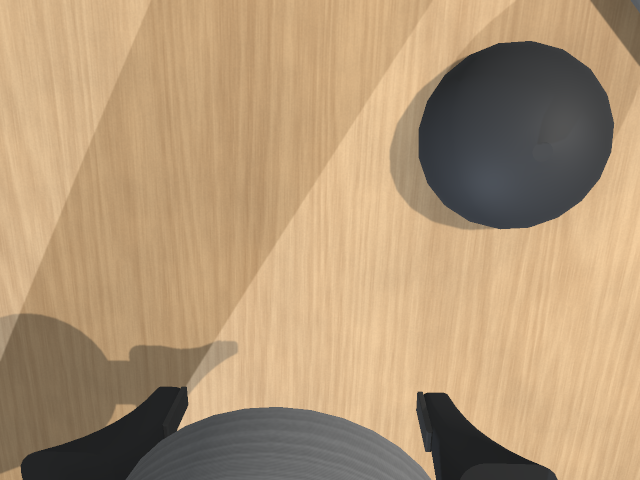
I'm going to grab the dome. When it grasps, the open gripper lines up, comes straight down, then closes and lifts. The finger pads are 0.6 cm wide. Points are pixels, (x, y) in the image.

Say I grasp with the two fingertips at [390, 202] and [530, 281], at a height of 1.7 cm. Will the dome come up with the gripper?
No
